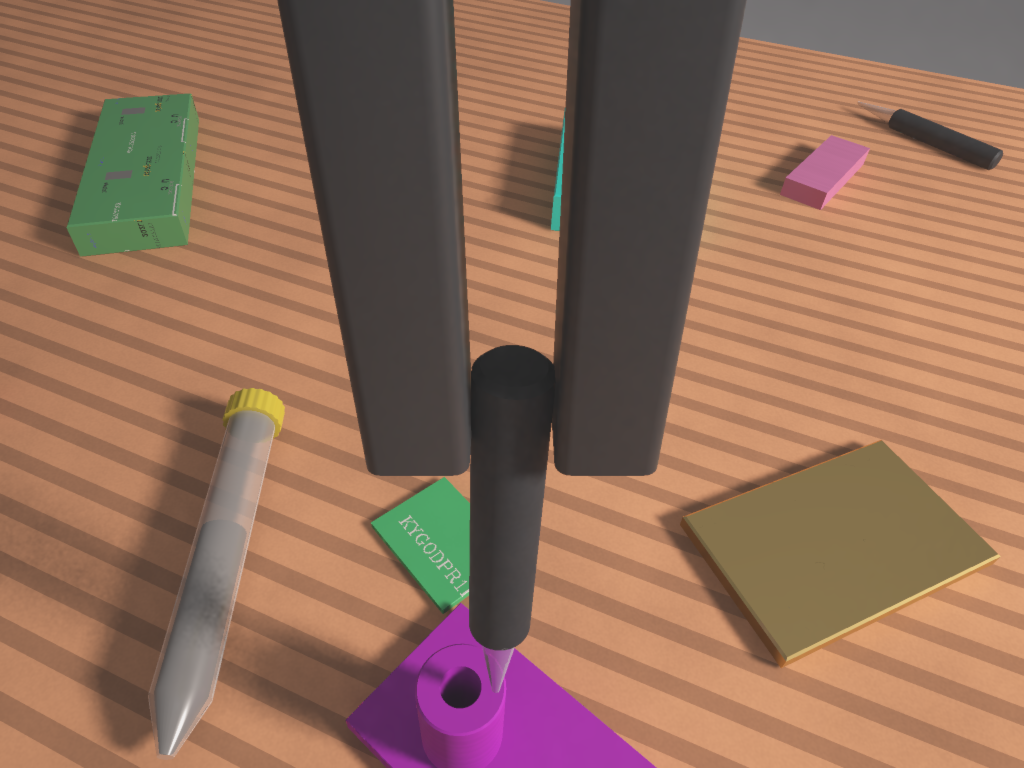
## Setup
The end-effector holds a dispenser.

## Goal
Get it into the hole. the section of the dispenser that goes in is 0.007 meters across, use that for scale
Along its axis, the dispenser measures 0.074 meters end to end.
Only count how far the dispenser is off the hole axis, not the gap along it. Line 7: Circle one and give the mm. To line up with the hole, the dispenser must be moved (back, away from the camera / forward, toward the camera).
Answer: Back, away from the camera, 2.1 mm
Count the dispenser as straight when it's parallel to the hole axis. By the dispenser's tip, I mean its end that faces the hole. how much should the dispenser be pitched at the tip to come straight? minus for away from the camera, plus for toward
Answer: -6°
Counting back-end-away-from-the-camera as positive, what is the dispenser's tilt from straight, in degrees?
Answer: 6 degrees
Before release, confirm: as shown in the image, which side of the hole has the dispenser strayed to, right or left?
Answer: Right
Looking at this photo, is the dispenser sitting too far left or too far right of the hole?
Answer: It's sitting too far right.
